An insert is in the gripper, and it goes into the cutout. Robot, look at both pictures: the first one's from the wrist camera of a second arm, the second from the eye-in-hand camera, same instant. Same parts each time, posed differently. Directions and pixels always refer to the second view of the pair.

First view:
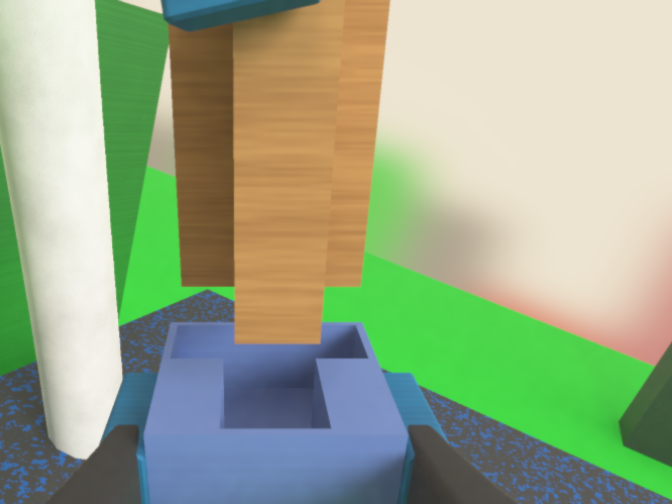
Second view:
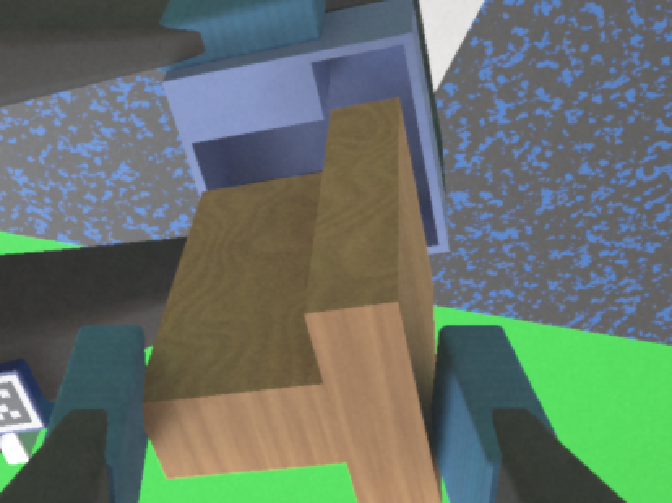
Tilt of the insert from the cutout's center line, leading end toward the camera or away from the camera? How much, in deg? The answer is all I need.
0 deg
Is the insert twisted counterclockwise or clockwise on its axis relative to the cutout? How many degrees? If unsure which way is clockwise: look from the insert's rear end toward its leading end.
0 deg
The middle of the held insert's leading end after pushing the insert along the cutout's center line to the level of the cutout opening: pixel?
(318, 169)

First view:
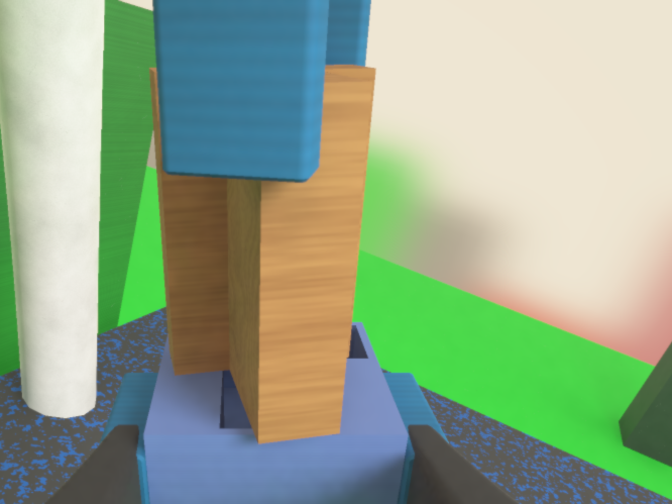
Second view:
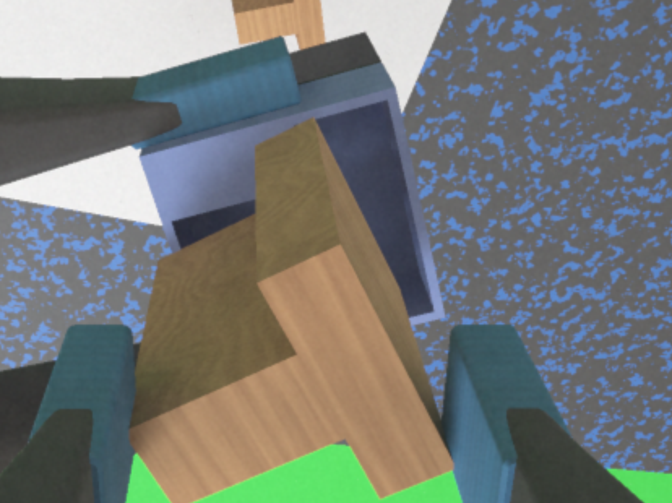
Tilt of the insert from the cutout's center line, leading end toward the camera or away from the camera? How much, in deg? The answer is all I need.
0 deg
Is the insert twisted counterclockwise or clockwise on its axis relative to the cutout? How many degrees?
12 deg counterclockwise
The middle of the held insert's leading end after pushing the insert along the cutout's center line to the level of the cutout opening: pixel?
(265, 249)

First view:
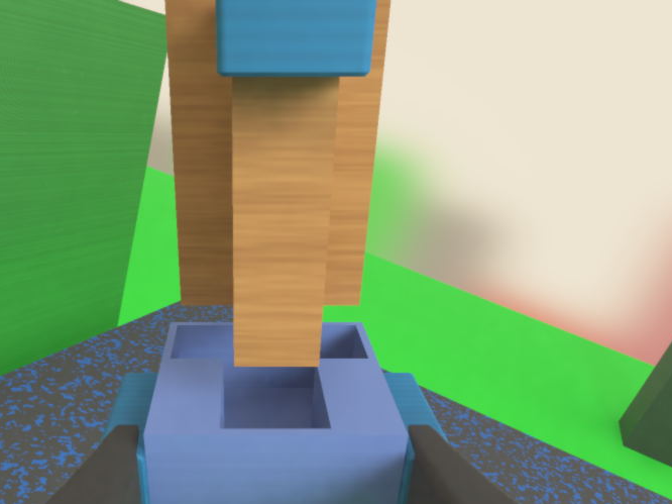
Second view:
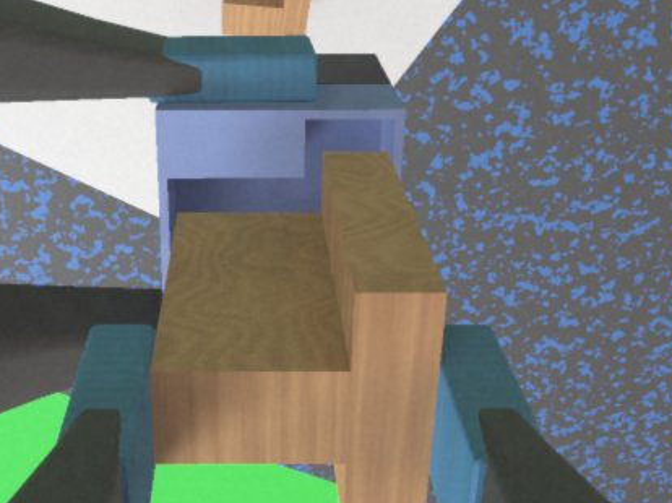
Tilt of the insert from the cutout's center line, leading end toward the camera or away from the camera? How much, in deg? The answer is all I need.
0 deg
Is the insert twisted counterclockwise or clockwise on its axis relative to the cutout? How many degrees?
0 deg
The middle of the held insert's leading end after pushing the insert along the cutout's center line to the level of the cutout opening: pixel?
(278, 226)
